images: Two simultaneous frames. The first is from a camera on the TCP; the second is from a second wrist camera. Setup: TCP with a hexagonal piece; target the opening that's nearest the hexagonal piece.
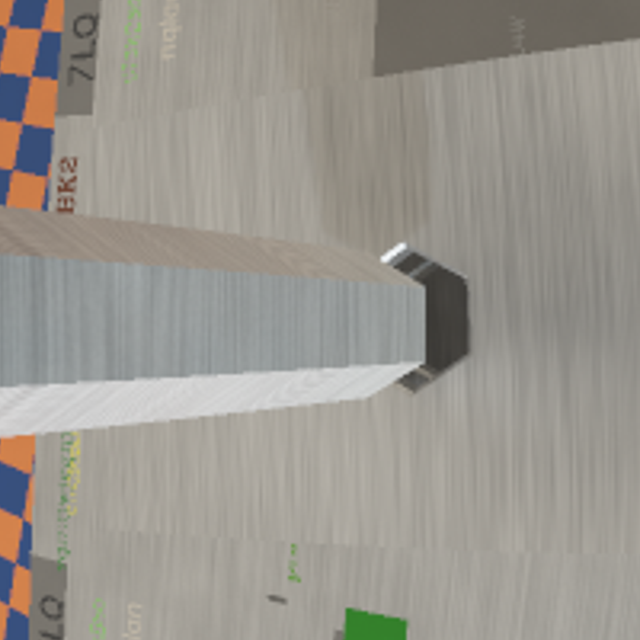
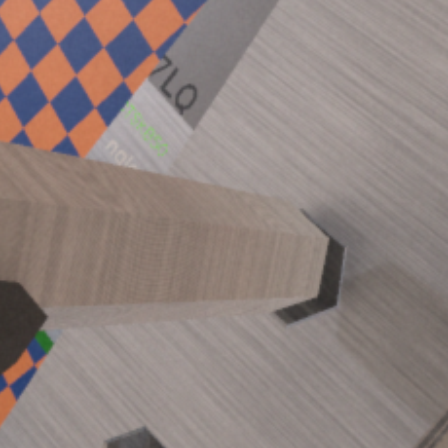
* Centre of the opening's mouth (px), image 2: (293, 269)
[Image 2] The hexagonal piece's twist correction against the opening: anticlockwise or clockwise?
The twist correction is anticlockwise.
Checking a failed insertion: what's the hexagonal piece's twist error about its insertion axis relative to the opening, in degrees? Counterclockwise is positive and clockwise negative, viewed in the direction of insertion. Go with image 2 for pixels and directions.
-2.9°
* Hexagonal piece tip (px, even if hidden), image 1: (369, 324)
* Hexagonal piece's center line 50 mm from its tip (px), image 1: (207, 323)
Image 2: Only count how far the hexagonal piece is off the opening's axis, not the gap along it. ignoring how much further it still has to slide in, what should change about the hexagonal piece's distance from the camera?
make it farther
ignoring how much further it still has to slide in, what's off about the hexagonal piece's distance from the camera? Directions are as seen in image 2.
it's too close
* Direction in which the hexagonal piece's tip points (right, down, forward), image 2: [0.46, 0.05, 0.88]
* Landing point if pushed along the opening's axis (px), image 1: (393, 324)
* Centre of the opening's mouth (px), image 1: (407, 319)
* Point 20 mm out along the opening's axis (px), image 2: (255, 270)
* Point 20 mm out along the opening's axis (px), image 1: (362, 318)
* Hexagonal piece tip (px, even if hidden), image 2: (278, 257)
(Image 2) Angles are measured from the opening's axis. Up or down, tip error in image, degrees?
Down 1.6°
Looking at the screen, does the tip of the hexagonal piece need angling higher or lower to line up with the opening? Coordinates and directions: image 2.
Higher
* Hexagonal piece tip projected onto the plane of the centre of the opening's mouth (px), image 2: (298, 257)
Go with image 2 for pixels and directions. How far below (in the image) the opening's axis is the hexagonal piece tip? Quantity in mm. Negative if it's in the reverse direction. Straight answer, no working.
-2.8
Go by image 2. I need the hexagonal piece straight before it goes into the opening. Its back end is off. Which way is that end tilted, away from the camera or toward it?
Toward the camera.
